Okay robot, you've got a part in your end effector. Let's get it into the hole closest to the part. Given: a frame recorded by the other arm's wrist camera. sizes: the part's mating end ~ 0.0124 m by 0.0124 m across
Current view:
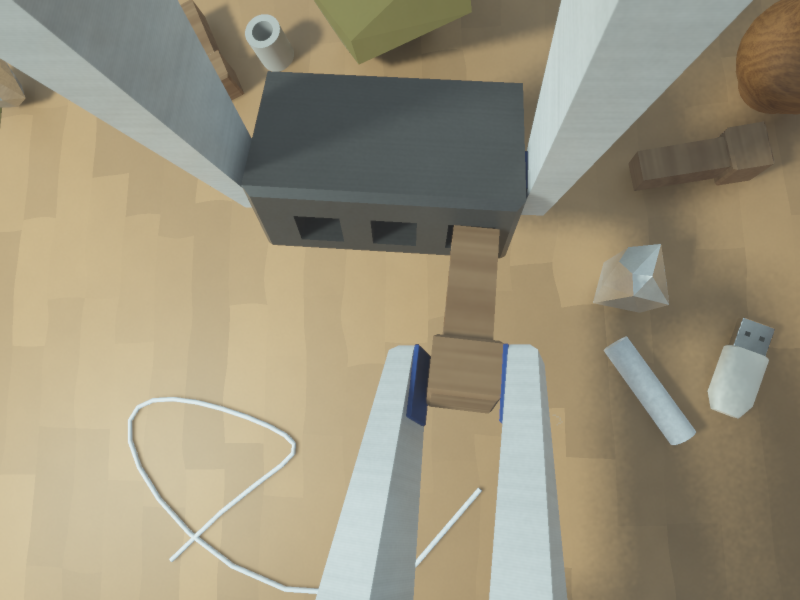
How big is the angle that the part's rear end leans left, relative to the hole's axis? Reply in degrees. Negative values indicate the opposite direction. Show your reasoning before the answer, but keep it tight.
Tip at (474, 238)
30 mm back along its center line: (466, 337)
If it were straight, that would be at (472, 338)
The difference has a component of 6.0 px left
At about 3.85 px/mm, that's 6.0 / 3.85 = 1.6 mm
Its rear end leans asin(1.6 / 30) = 3° that way, so its tip points right
Final answer: 3
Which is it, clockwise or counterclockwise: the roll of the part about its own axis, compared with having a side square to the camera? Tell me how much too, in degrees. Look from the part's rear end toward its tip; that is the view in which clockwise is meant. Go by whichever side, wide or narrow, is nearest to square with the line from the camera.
clockwise, 4 deg
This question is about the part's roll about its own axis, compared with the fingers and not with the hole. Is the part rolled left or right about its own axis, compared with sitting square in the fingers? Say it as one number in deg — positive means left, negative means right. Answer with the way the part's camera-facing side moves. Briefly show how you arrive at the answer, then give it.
Across its tip, its midline runs from (452, 236) to (496, 240)
Square in the fingers, that would run from (453, 240) to (495, 236)
So it's rolled about 21° right
Final answer: -21
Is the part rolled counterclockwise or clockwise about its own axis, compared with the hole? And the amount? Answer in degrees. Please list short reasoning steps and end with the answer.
Across its tip, its midline runs from (452, 236) to (496, 240)
Matched to the hole, that would run from (452, 236) to (496, 241)
So it's rolled about 1° counterclockwise
Final answer: counterclockwise, 1 deg
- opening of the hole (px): (469, 238)
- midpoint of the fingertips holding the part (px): (465, 350)
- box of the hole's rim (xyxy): [444, 224, 495, 250]
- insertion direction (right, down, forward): [0.07, -0.92, 0.39]
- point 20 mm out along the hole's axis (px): (467, 302)
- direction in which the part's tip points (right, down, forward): [0.12, -0.91, 0.39]
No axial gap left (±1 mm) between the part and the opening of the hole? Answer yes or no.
yes
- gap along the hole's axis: 0.5 mm
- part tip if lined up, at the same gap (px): (469, 239)
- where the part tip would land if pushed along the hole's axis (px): (474, 237)
